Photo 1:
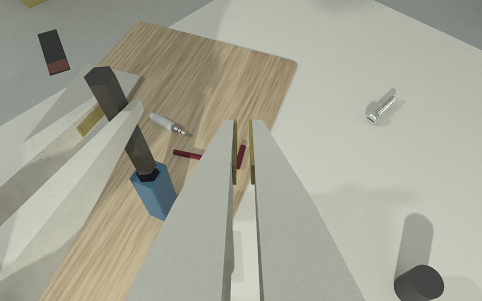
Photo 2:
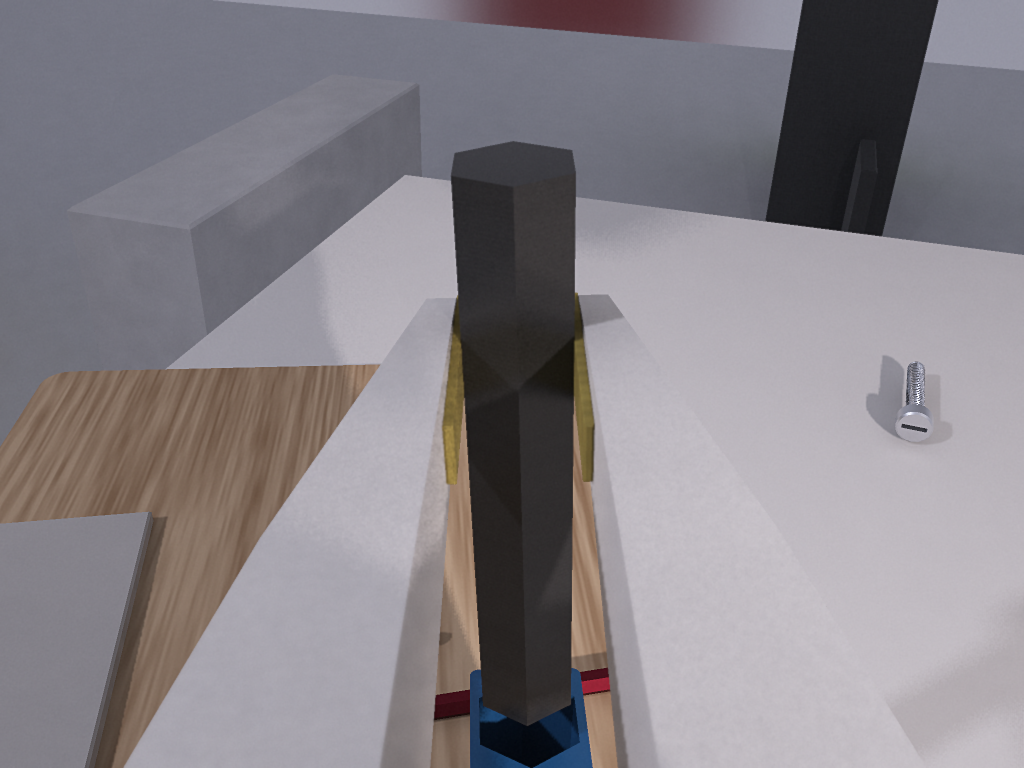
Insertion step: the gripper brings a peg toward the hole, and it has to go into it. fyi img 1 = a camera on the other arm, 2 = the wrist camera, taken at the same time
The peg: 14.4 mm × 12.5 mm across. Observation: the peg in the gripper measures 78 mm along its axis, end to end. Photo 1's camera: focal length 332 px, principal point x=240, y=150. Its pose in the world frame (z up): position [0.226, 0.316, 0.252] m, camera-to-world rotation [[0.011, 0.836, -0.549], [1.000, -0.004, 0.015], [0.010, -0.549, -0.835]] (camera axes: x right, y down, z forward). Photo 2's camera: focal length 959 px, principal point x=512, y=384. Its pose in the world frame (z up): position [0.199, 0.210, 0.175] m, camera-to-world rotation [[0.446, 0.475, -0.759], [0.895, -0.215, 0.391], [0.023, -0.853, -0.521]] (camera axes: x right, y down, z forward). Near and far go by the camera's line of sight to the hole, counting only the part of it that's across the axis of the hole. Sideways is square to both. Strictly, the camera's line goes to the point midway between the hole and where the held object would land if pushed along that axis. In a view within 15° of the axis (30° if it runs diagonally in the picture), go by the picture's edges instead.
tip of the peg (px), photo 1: x=145, y=166
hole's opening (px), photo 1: x=148, y=172
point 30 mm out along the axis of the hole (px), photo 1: x=136, y=147
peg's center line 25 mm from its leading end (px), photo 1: x=134, y=143
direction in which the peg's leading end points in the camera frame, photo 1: [0.03, 0.57, 0.82]
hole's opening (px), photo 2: x=528, y=719
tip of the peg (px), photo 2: x=526, y=685
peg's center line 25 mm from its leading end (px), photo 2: x=523, y=553
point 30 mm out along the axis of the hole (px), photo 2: x=535, y=567
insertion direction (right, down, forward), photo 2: [-0.02, 0.85, 0.52]
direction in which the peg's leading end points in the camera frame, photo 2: [0.03, 0.85, 0.52]
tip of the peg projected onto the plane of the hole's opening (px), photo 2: x=525, y=716
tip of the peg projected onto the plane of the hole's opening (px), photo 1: x=148, y=171
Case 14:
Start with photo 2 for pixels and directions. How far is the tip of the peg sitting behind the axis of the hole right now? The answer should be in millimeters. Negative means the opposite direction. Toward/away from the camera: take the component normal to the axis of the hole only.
+0.6
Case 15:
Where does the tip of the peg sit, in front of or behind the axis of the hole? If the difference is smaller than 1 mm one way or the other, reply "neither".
neither
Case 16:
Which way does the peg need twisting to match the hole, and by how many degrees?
Counterclockwise, 2°
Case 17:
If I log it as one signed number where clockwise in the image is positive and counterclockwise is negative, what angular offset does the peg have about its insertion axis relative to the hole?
2°
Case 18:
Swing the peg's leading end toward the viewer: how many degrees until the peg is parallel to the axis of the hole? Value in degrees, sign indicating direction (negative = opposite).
0
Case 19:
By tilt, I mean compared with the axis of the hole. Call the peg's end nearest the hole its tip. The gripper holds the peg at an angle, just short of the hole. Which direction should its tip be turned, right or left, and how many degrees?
Left, 3 degrees
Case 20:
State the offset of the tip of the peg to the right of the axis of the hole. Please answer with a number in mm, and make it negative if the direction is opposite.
-0.5
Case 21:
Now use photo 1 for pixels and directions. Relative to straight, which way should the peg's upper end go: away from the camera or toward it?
Its upper end should go toward the camera.
